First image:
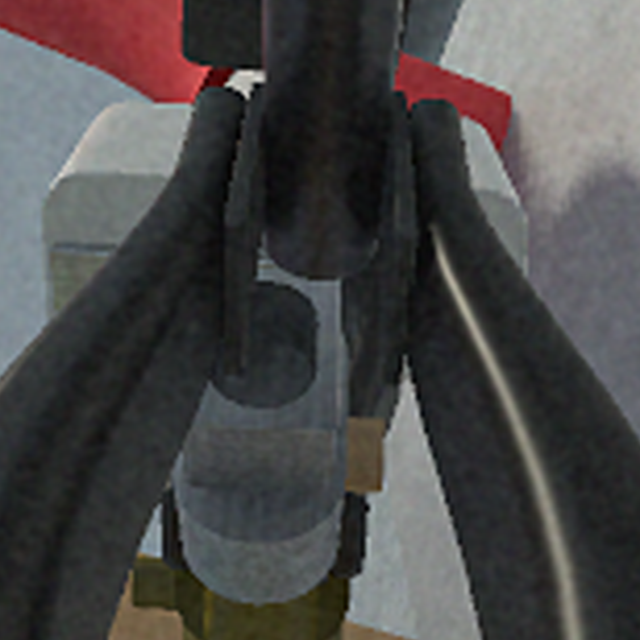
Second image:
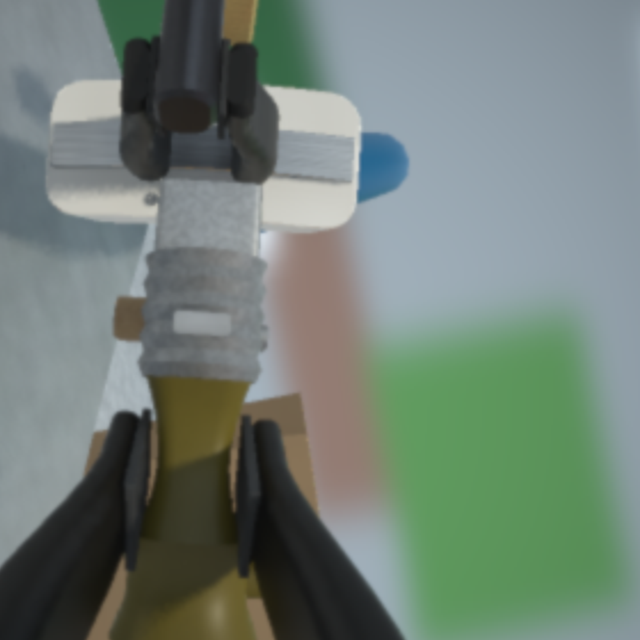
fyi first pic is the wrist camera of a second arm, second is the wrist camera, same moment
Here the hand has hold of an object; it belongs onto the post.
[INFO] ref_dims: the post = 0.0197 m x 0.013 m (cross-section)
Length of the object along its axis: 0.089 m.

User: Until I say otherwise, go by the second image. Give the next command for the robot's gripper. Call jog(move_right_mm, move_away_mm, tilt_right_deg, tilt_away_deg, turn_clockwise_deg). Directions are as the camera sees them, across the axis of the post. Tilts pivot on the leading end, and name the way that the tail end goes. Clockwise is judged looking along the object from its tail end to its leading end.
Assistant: jog(-6.6, -4.6, 0, 0, -1)
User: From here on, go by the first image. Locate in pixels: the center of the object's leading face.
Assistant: x=263, y=342
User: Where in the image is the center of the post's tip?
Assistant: x=321, y=224
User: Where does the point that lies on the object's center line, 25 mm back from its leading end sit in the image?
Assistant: x=263, y=446
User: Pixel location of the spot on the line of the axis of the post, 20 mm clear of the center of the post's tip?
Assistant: x=315, y=327
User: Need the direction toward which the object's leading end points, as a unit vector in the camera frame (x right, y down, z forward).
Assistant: [0.04, -0.77, -0.64]
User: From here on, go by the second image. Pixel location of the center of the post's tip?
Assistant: x=184, y=116
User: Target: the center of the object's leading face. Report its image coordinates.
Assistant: x=210, y=201
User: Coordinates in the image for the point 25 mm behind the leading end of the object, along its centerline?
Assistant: x=202, y=320
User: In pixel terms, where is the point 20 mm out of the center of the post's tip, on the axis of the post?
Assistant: x=177, y=205
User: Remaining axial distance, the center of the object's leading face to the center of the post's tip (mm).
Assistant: 17 mm
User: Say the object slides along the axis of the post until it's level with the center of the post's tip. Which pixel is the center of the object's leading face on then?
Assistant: x=215, y=128
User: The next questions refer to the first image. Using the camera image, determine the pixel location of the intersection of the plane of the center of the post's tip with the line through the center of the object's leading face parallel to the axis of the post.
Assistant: x=263, y=252
